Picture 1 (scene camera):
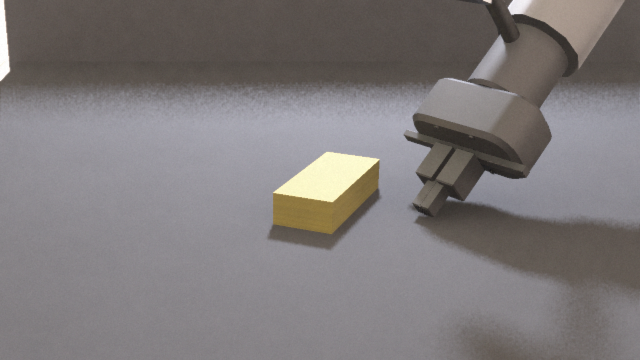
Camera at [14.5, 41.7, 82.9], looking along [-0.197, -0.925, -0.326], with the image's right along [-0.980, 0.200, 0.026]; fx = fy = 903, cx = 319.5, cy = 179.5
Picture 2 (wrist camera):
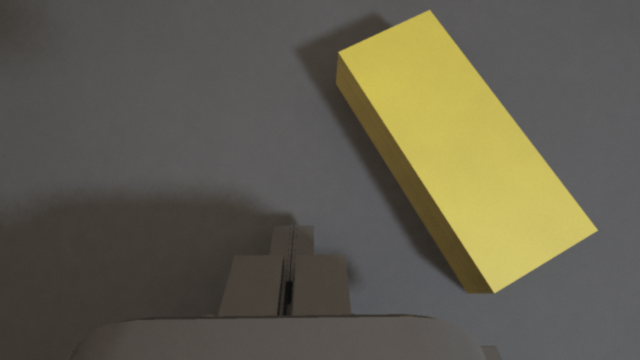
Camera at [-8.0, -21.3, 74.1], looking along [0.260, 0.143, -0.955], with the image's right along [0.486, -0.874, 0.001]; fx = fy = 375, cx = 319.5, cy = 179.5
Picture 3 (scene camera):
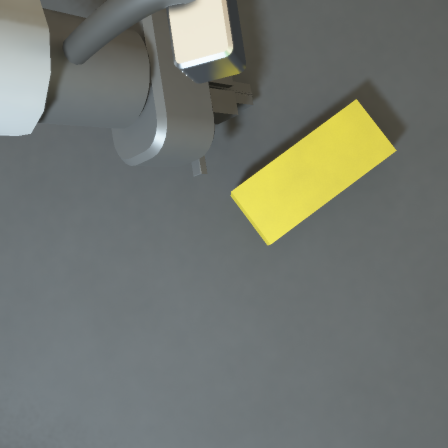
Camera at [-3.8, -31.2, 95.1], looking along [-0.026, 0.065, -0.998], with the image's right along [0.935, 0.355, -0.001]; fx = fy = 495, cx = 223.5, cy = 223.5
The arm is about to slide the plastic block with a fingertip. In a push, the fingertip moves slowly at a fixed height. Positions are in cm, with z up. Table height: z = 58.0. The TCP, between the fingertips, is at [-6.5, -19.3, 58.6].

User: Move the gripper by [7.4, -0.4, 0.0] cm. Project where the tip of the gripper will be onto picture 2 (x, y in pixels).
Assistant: [383, 100]

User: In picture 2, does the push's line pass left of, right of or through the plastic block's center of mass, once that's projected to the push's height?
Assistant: Left of it

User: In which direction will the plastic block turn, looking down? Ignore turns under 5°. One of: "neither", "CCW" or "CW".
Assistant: CW
